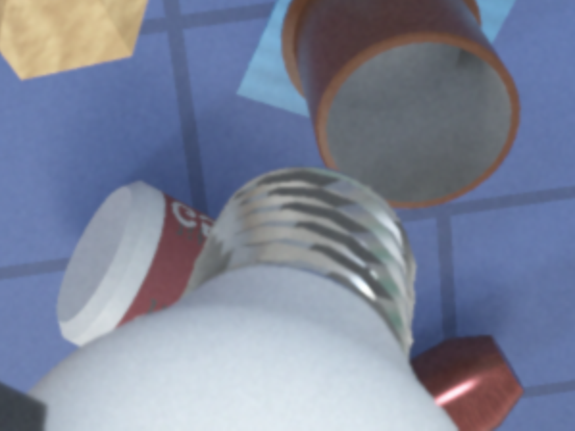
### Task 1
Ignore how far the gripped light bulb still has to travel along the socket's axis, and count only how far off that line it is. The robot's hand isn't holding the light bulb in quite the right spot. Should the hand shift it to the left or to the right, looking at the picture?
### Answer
It should shift it to the right.
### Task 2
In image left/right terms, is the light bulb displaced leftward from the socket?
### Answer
Yes
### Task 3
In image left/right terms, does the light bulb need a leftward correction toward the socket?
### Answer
No
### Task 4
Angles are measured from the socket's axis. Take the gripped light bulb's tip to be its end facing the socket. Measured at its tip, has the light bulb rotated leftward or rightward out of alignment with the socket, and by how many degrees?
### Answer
Rightward, 11°
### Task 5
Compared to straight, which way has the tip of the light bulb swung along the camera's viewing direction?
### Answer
Away from the camera
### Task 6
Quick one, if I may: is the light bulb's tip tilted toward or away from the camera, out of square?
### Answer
Away
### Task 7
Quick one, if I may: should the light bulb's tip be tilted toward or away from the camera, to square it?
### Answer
Toward
